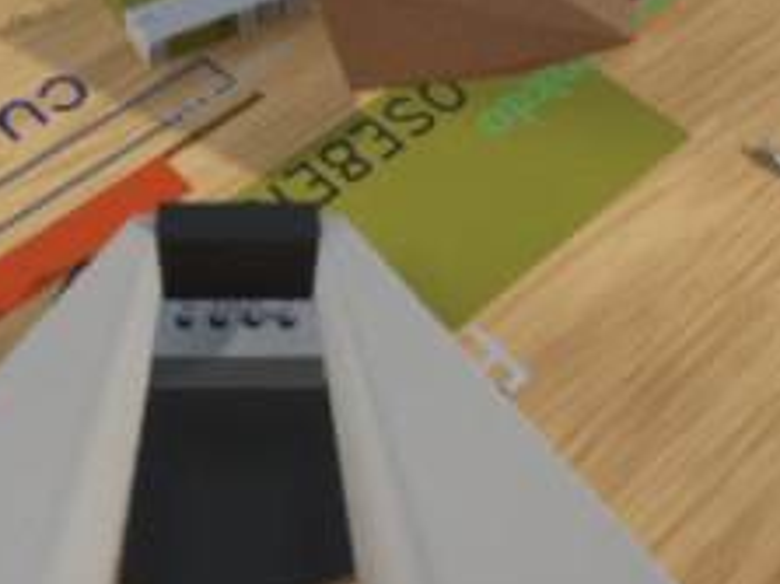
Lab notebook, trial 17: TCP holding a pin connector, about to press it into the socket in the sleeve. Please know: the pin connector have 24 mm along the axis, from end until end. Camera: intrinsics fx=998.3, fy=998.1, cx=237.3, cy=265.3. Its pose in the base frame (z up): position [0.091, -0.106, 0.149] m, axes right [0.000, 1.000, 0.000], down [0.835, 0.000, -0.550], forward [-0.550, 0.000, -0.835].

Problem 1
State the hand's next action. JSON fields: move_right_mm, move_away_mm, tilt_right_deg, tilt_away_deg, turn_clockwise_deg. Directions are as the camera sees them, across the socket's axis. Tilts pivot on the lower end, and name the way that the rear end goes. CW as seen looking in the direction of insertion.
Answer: {"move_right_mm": -0.3, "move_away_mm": -0.1, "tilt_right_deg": 0, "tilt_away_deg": 0, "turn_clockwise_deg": 0}
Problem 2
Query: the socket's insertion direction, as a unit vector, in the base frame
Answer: [0.00, 0.00, -1.00]
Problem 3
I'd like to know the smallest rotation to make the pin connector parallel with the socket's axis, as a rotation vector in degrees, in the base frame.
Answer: [0, 0, 0]
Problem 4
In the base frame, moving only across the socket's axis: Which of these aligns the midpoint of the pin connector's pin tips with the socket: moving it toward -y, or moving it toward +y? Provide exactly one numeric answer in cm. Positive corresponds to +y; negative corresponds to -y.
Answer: -0.03
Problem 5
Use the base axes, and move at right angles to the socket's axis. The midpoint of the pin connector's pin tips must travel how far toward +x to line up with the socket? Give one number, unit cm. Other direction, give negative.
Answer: 0.01
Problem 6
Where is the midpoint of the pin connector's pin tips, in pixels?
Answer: [237, 314]
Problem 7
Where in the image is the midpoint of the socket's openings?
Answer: [235, 319]
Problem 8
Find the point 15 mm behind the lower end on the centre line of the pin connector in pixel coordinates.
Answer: [237, 258]
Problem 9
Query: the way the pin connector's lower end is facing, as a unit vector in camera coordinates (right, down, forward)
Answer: [0.00, 0.55, 0.84]
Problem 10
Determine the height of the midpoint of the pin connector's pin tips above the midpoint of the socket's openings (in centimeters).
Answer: 0.15 cm
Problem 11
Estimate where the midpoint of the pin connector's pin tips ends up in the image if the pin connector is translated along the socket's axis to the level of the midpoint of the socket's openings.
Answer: [237, 319]
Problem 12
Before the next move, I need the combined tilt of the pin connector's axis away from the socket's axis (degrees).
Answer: 0°
